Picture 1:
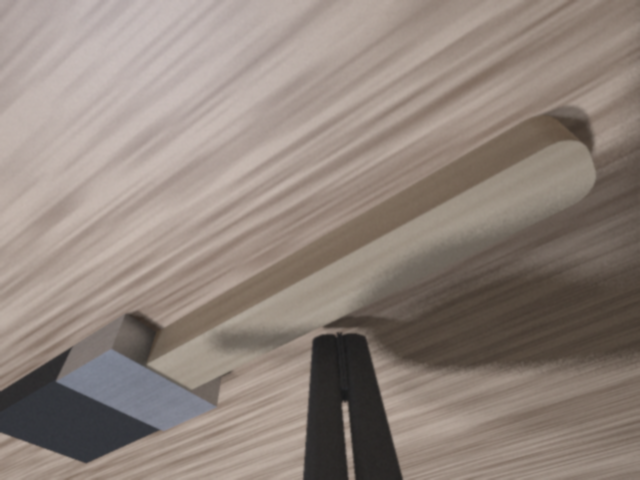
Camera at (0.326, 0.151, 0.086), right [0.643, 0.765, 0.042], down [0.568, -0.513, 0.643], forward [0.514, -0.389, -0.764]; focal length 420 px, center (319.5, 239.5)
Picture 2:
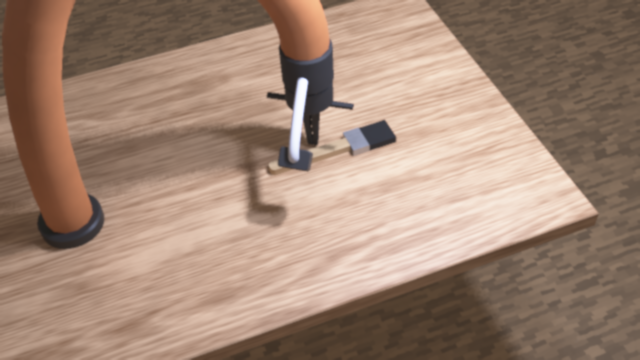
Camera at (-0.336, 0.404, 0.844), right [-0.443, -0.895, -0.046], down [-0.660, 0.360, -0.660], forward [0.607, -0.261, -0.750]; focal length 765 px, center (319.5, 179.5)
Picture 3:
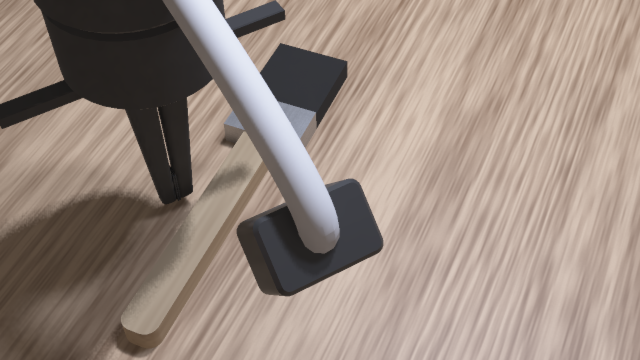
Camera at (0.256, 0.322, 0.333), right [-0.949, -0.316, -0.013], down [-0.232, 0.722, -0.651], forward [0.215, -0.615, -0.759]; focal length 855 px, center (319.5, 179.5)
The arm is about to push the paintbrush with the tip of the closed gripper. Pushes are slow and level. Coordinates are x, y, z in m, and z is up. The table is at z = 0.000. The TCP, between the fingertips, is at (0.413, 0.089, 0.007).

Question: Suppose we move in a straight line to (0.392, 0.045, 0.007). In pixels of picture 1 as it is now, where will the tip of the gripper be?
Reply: (190, 368)

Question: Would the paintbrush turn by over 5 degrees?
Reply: No

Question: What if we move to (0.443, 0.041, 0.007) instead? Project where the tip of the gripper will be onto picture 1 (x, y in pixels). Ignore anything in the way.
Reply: (289, 426)
